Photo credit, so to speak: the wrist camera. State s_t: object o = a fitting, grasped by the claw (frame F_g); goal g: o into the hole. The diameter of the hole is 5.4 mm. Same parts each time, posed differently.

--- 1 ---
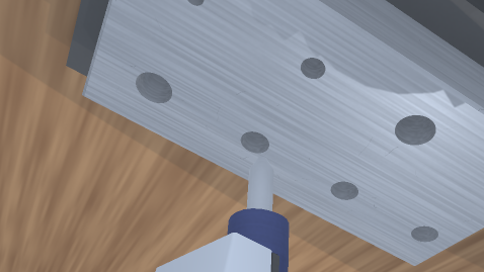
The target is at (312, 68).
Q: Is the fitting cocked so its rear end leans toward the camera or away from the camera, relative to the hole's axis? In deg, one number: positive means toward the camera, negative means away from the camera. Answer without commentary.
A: -4.9

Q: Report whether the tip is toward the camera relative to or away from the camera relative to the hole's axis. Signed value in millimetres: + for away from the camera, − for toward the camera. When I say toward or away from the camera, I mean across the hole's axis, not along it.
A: 6.5

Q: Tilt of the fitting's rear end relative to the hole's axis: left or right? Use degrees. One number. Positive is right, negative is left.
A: 10.6

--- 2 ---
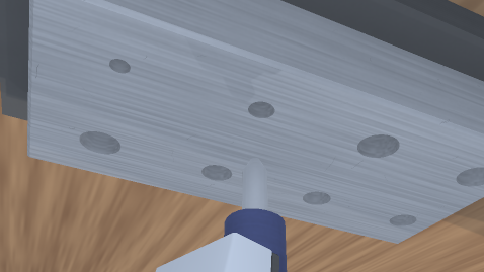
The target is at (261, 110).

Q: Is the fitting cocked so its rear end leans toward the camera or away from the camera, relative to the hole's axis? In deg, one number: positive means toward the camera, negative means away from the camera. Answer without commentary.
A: 6.2

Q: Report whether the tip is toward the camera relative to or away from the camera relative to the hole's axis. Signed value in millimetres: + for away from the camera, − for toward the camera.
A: 3.1

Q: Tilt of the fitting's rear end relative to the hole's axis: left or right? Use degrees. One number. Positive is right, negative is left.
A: 3.0

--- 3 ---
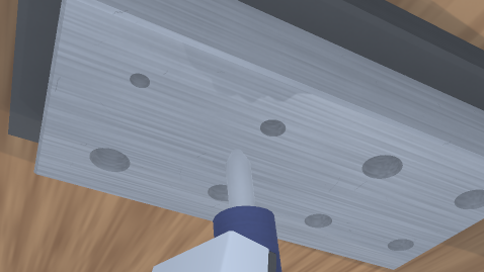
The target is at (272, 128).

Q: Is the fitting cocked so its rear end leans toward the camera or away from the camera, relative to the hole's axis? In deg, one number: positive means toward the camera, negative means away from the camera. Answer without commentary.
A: -3.7

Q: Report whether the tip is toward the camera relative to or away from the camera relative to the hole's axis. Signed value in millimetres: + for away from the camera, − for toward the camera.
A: -3.4

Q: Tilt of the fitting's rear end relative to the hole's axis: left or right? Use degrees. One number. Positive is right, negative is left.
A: 8.8

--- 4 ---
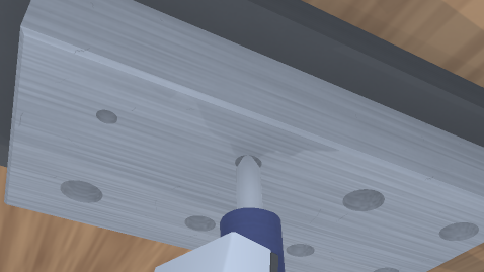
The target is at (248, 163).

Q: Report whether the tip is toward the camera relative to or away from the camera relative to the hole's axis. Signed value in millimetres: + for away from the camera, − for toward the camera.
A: -1.9

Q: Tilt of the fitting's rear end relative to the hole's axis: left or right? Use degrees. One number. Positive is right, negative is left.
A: 5.2

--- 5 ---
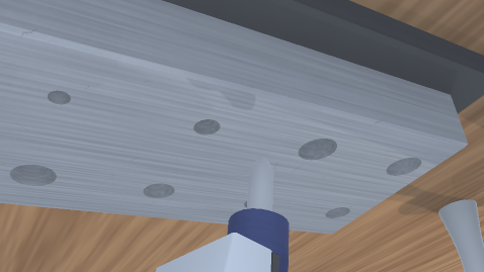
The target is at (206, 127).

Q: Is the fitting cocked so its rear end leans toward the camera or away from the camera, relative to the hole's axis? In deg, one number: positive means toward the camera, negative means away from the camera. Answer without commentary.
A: 7.0

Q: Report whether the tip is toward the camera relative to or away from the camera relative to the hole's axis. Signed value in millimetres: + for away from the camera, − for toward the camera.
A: 1.0

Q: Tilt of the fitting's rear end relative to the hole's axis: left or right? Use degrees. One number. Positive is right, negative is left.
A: -10.5

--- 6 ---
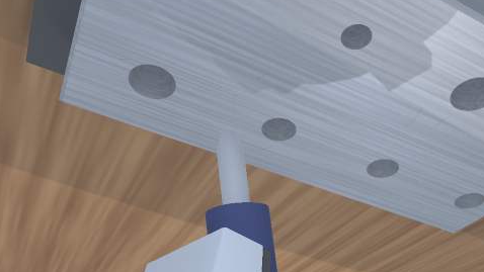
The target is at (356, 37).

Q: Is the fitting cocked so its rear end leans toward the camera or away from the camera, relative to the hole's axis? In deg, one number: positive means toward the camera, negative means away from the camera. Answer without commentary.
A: -17.2

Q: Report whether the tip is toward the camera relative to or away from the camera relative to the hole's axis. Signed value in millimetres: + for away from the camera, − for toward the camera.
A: 10.9

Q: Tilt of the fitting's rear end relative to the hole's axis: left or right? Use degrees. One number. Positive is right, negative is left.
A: 8.8

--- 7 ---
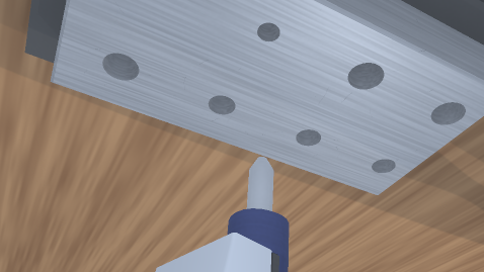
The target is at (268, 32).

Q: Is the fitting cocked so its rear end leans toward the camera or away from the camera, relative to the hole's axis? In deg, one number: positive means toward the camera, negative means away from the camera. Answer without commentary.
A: 0.0

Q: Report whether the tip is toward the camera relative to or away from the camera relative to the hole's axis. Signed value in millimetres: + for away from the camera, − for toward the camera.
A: 0.0

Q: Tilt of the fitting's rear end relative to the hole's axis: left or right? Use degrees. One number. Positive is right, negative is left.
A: 0.0

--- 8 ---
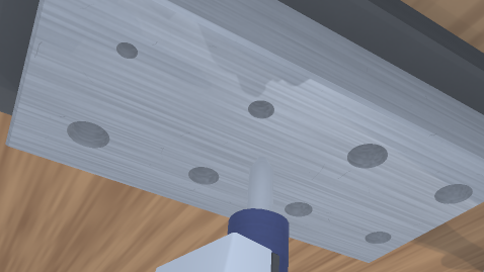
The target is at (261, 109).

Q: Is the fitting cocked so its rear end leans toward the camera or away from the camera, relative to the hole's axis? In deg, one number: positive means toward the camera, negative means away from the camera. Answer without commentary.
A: 0.0

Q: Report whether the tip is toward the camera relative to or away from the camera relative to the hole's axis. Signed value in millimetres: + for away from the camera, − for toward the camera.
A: 2.5

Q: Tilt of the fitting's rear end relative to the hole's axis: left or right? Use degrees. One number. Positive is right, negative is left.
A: 0.0
